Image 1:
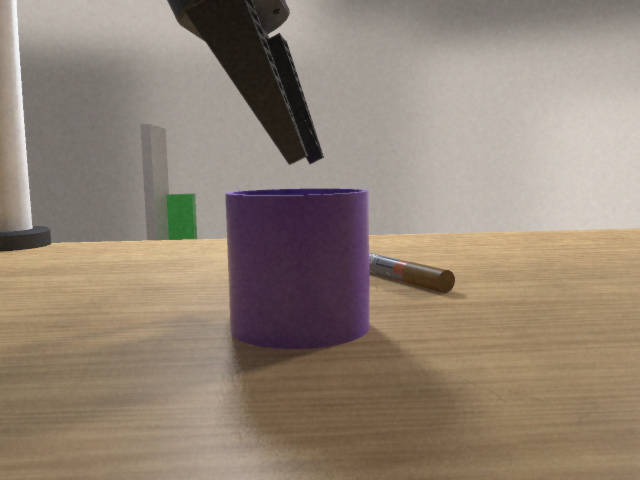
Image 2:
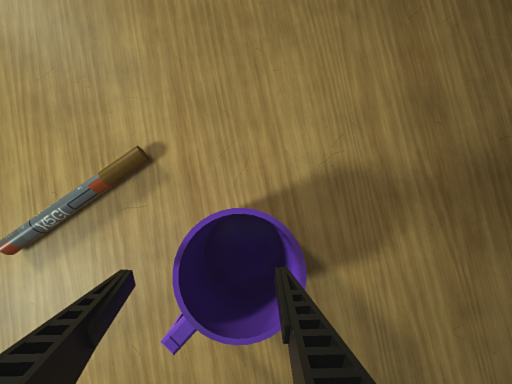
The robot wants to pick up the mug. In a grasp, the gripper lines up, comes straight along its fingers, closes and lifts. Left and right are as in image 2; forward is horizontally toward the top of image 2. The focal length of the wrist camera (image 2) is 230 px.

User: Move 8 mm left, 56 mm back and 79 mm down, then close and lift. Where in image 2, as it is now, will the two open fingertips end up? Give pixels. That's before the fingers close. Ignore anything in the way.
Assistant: [170, 318] and [256, 316]

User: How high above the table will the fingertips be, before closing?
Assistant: 13 mm

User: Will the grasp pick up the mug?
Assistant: No.
